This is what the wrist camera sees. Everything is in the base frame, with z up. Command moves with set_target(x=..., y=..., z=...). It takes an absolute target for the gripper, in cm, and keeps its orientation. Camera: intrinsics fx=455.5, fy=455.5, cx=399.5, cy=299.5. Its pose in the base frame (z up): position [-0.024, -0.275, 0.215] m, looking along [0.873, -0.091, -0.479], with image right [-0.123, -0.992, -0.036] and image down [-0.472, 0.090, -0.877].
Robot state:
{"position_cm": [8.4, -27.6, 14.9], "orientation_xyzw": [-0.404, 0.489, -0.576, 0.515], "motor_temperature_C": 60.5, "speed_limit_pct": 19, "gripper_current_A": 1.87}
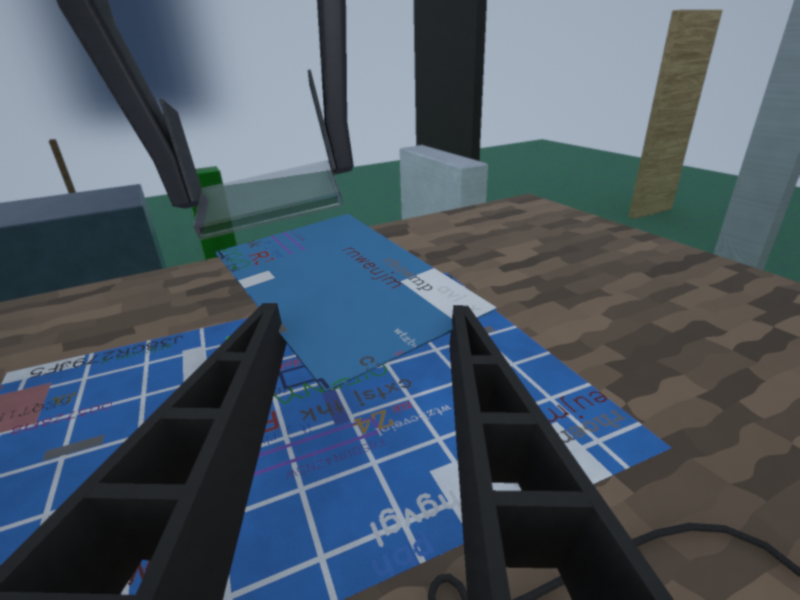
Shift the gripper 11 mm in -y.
set_target(x=8.4, y=-28.7, z=14.9)
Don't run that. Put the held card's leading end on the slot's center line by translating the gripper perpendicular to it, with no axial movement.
set_target(x=8.3, y=-27.1, z=15.0)
